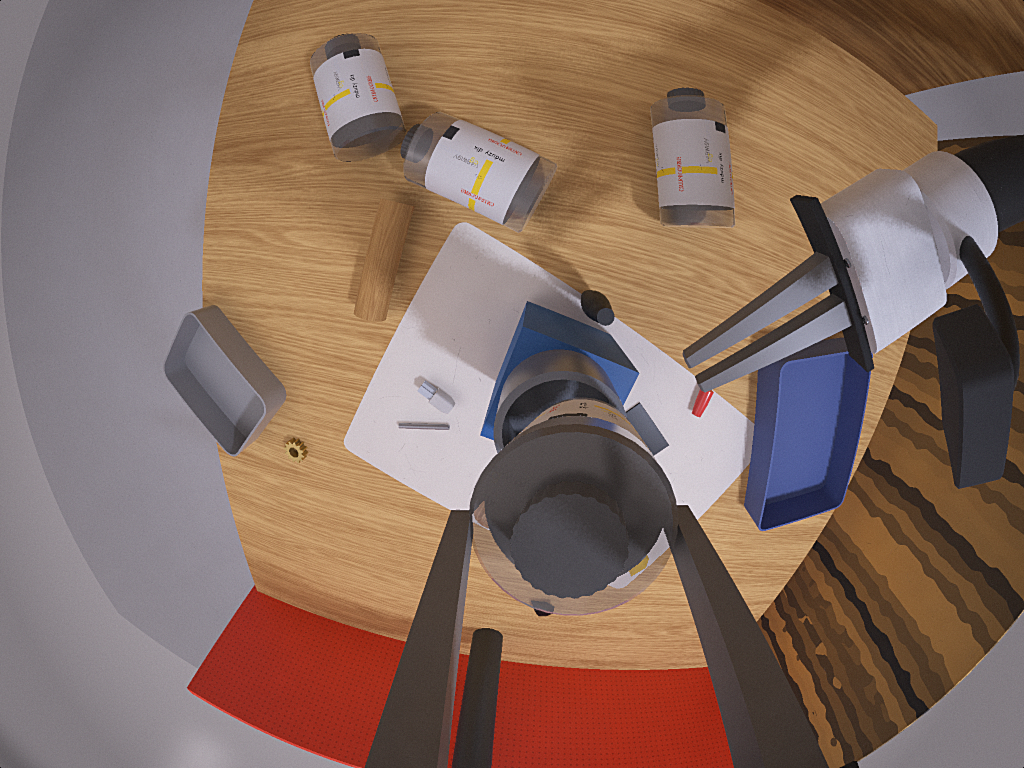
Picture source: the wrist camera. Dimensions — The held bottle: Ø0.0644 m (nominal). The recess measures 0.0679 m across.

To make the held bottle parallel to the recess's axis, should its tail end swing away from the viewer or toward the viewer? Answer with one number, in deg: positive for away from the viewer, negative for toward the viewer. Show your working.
Leading end at (581, 455)
50 mm back along its center line: (578, 480)
If it were straight, that would be at (591, 511)
The difference has a component of 29.2 px toward the viewer
At about 1.81 px/mm, that's 29.2 / 1.81 = 16.1 mm
Its tail end leans asin(16.1 / 50) = 19° that way, so its leading end points away from the viewer
Answer: +19
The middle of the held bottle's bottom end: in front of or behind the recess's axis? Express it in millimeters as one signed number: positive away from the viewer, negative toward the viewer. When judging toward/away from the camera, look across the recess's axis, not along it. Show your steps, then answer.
Leading end at (581, 455), recess at (561, 435)
Gap along the axis ≈ 11.2 mm
Pushed straight in, it lands at (579, 445)
Its miss has a component of 12.3 px away from the viewer
Scale that way ≈ 1.53 px/mm
Offset = 12.3 / 1.53 = 8.0 mm
Answer: +8.0
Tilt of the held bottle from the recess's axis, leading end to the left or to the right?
right
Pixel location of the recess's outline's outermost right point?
(619, 426)
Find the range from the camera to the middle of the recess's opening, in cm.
22.7 cm
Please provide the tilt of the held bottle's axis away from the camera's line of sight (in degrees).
13
